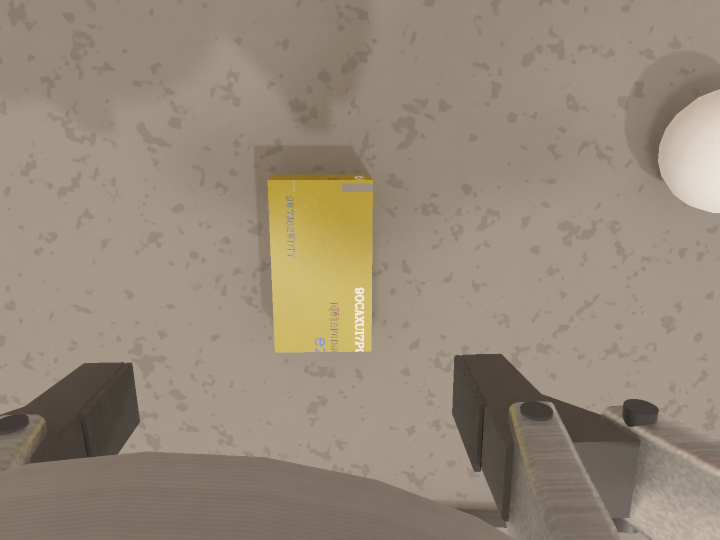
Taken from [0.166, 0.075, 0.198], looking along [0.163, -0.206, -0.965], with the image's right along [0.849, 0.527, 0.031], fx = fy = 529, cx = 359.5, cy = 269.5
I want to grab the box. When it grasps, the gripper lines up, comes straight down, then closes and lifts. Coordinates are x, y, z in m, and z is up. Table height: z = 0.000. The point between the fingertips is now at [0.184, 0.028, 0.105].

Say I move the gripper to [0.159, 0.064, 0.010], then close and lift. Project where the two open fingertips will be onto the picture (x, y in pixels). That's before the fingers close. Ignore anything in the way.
[221, 144] and [398, 142]

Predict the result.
The fingers miss it, and close on air.

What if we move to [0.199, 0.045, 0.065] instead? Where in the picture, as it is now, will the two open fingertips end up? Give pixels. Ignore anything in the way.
[275, 297] and [506, 293]

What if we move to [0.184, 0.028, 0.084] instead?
[170, 349] and [435, 343]

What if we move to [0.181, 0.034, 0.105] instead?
[137, 361] and [458, 354]
